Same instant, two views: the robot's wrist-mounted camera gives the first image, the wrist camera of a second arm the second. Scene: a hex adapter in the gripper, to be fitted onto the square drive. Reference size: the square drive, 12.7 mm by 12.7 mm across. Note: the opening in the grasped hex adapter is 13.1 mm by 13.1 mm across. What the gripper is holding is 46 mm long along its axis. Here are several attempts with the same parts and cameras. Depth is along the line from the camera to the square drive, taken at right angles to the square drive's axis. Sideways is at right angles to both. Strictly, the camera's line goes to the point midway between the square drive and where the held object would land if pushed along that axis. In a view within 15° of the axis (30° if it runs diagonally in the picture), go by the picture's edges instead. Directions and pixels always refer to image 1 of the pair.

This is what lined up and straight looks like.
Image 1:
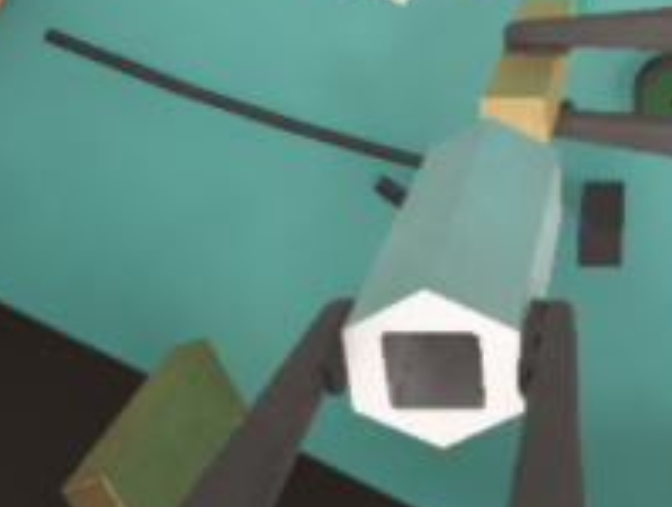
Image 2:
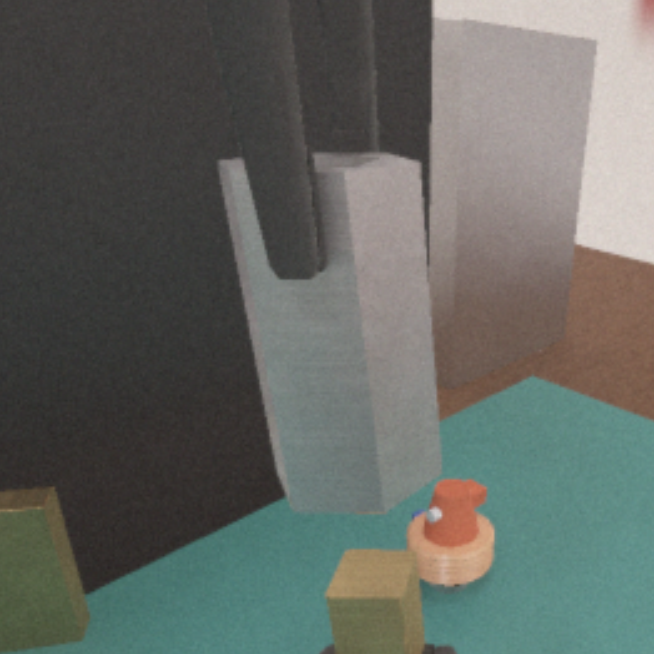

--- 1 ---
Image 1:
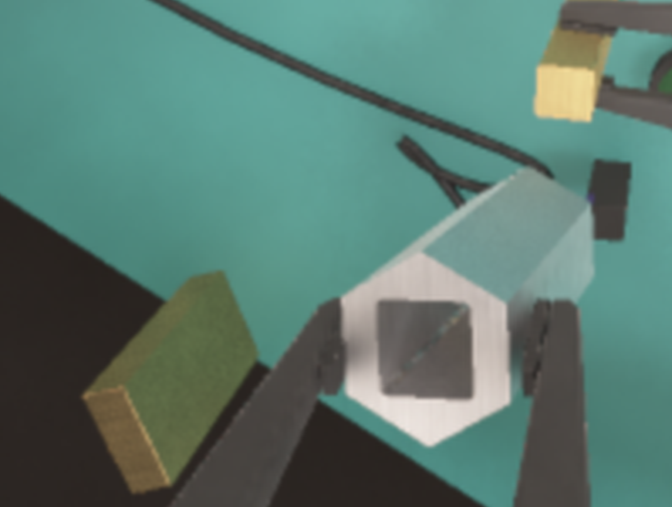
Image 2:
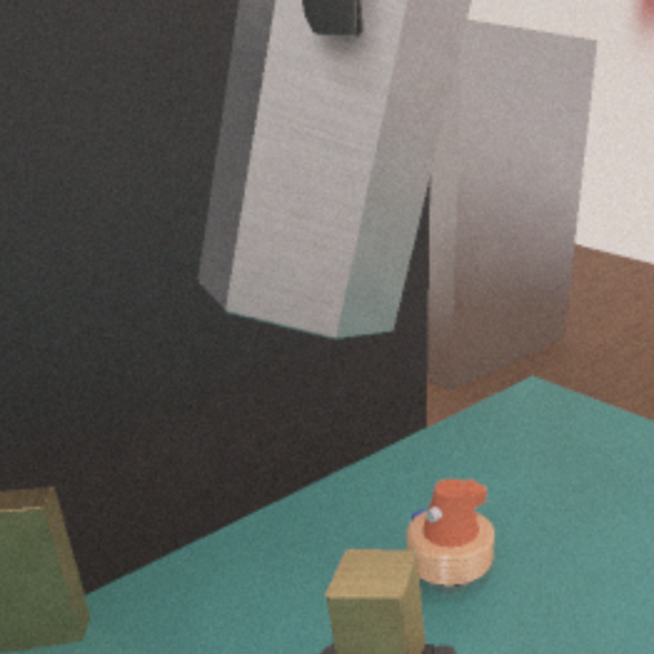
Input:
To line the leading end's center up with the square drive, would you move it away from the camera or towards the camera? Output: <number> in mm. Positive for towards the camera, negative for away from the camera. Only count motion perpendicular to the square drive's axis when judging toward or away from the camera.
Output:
+4.5
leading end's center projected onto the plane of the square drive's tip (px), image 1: [569, 113]

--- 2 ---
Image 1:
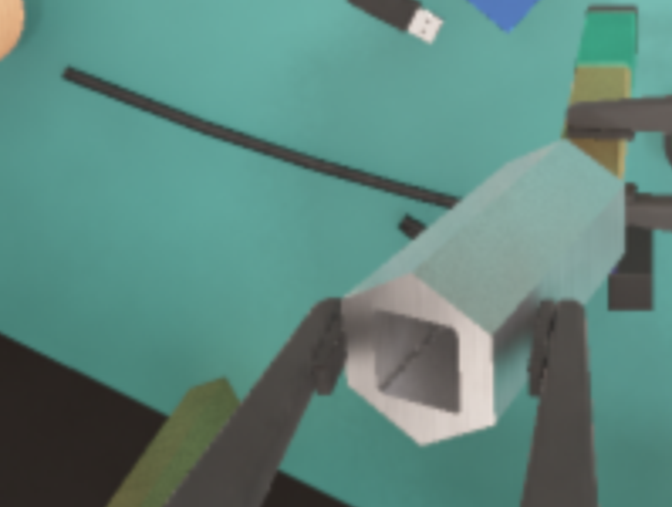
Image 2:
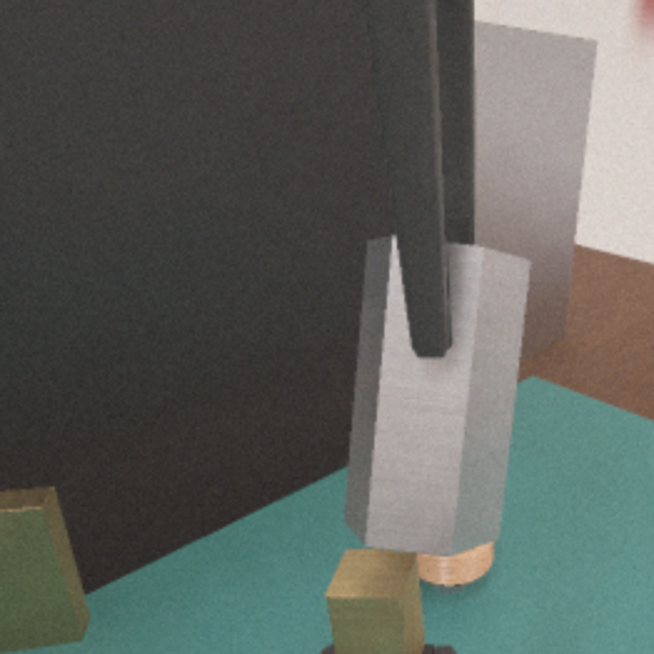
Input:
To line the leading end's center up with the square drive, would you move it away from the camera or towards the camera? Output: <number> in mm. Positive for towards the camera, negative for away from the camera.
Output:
-7.9
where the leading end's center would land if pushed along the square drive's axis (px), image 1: [570, 184]

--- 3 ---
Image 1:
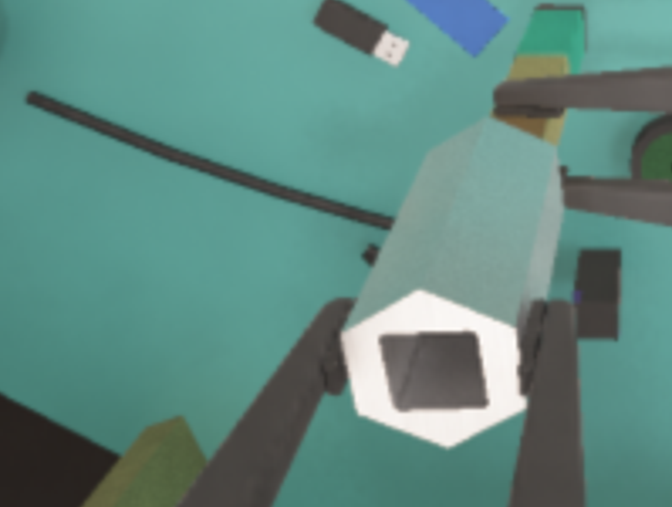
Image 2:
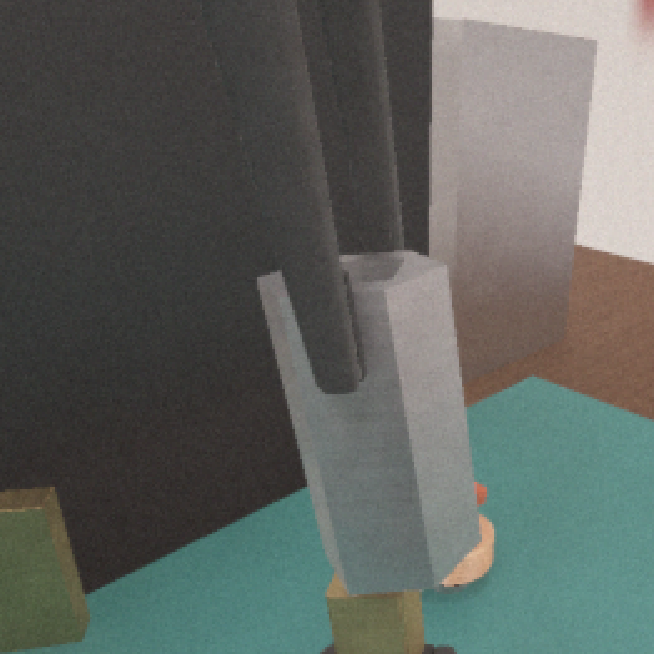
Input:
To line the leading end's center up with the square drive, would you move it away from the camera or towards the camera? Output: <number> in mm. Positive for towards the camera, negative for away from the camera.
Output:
-5.4
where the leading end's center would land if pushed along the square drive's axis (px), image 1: [502, 166]
